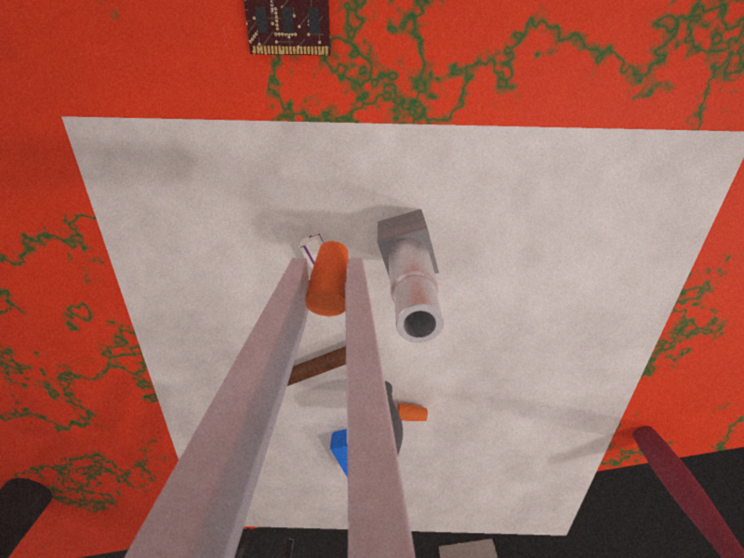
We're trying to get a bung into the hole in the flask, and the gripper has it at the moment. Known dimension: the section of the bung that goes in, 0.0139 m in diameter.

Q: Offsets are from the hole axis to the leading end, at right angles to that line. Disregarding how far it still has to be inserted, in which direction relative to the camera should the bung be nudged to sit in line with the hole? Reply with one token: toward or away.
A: away

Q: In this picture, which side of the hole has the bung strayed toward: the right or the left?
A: It has strayed toward the left.

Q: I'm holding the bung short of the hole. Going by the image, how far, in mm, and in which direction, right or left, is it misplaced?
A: 35.4 mm, left

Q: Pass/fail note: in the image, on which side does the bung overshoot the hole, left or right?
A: Left

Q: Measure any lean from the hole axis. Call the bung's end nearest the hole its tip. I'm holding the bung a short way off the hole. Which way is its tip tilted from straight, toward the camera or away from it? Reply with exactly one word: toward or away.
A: toward
